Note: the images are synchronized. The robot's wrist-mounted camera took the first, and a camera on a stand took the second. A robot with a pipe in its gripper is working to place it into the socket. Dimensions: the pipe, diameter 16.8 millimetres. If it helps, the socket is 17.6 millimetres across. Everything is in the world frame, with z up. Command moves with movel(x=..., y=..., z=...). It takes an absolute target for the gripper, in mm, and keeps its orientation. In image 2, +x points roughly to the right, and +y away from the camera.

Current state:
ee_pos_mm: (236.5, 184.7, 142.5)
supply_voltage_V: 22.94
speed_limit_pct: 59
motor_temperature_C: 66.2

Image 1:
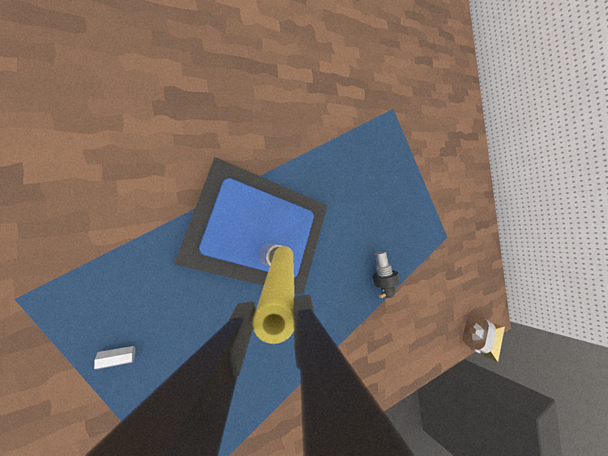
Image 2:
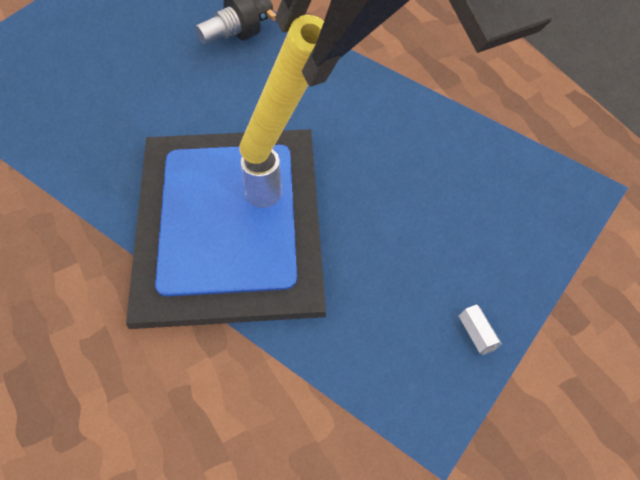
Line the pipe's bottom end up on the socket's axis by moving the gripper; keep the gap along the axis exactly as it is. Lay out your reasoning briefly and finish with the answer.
Now at (236.5, 184.7, 142.5)
Move by (2.3, -2.0, 0.0)
x: 236.5 + 2.3 = 238.8
y: 184.7 - 2.0 = 182.7
z: 142.5 + 0.0 = 142.5
Answer: movel(x=238.8, y=182.7, z=142.5)
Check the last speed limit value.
59%
